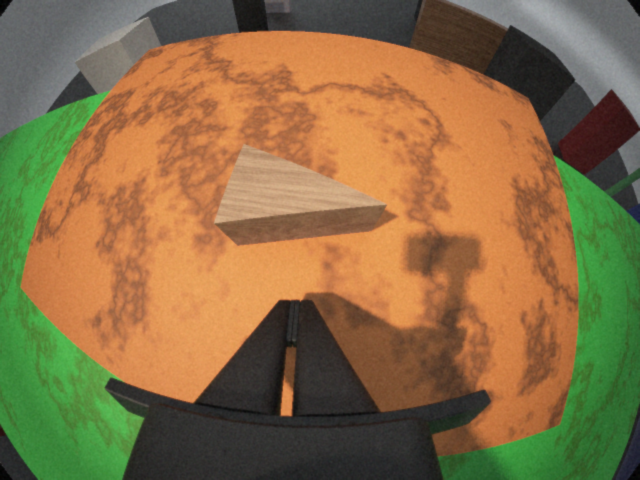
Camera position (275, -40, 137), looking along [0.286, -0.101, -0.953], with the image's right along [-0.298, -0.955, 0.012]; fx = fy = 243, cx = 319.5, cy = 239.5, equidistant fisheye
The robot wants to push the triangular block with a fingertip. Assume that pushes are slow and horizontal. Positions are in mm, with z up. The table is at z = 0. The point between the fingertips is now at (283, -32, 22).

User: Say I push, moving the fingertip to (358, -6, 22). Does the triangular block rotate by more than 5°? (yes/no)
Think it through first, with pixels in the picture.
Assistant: The push goes from (295, 302) to (218, 186).
In the picture, it goes mostly up.
The center of mass is at (283, 203).
The push's line passes left of the center of mass.
Pushing up, left of the center of mass, turns it clockwise.
Answer: yes
